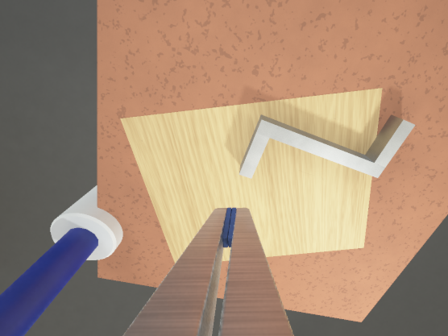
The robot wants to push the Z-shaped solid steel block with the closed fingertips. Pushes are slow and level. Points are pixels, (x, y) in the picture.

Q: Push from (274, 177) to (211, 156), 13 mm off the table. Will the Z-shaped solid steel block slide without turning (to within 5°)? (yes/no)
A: no
